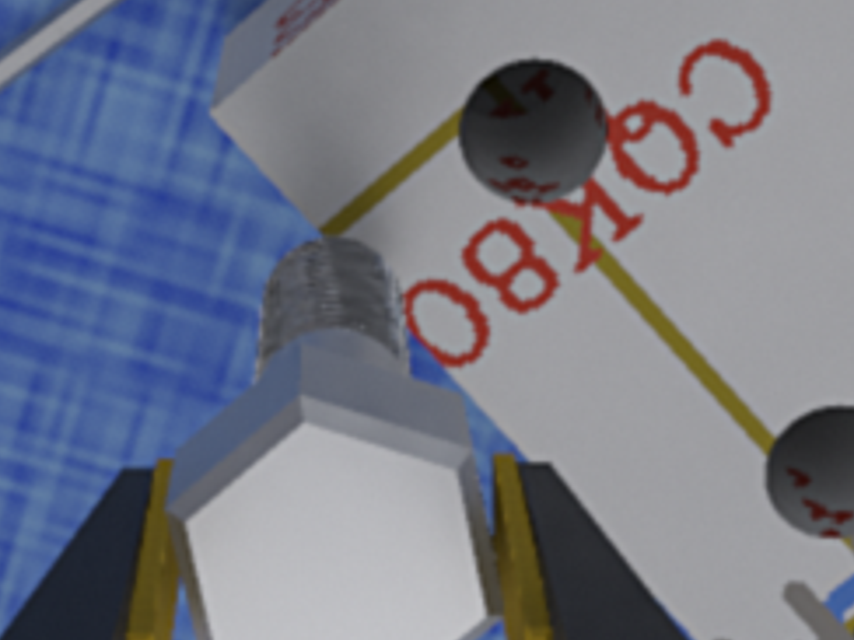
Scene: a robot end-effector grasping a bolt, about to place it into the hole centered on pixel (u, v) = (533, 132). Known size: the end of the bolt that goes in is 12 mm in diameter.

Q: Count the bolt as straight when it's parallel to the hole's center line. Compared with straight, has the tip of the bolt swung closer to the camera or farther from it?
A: farther

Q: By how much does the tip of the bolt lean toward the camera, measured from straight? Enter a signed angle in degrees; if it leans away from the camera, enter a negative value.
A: -1.7°

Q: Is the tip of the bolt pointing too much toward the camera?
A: No

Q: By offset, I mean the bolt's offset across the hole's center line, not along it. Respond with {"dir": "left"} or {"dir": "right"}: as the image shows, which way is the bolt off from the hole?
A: {"dir": "left"}

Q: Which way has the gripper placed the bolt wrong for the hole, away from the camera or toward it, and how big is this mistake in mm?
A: Away from the camera, 9.9 mm.

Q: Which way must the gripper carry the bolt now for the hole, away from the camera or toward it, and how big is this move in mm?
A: Toward the camera, 9.9 mm.

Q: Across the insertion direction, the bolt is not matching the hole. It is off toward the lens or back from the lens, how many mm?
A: Back from the lens, 9.9 mm.
